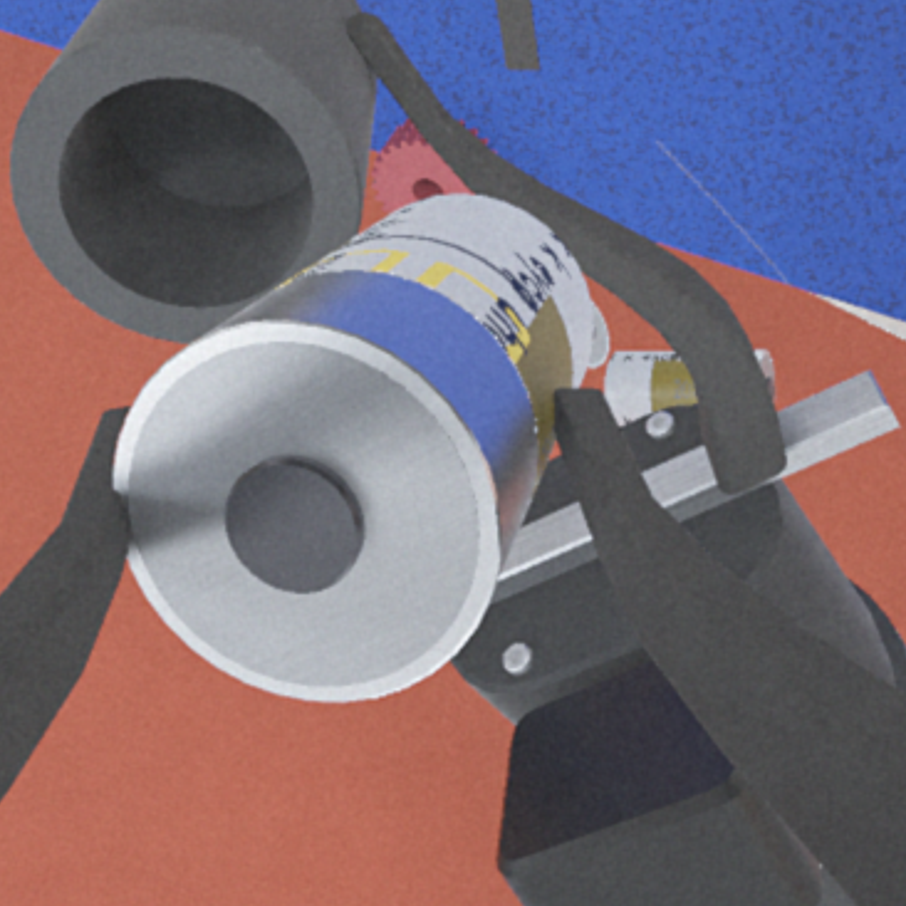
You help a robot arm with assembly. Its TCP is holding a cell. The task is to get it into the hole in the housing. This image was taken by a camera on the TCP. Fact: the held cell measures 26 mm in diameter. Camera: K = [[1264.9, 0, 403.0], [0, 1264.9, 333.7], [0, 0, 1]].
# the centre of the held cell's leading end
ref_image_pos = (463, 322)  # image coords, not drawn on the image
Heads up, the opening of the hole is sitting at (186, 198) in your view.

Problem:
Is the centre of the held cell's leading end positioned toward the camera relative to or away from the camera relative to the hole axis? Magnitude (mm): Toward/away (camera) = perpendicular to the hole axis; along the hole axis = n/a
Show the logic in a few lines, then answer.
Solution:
Tip at (463, 322), hole at (186, 198)
Gap along the axis ≈ 12.8 mm
Pushed straight in, it lands at (461, 260)
Its miss has a component of 13.4 px away from the camera
Scale that way ≈ 8.23 px/mm
Offset = 13.4 / 8.23 = 1.6 mm
Answer: away, 1.6 mm
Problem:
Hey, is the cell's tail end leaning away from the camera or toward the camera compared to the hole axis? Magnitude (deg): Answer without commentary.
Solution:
toward, 14°
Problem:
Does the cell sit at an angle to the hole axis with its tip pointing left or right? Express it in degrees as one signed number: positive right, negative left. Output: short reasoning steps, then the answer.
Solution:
Tip at (463, 322)
50 mm back along its center line: (297, 520)
If it were straight, that would be at (473, 720)
The difference has a component of 212.0 px left
At about 15.34 px/mm, that's 212.0 / 15.34 = 13.8 mm
Its tail end leans asin(13.8 / 50) = 16° that way, so its tip points right
Answer: 16
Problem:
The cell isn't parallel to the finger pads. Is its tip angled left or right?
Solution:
right
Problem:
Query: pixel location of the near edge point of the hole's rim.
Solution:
(197, 79)
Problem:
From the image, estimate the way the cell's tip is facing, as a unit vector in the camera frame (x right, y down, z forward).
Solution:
[0.25, -0.26, 0.93]
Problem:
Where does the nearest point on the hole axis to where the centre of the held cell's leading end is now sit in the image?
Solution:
(163, 257)
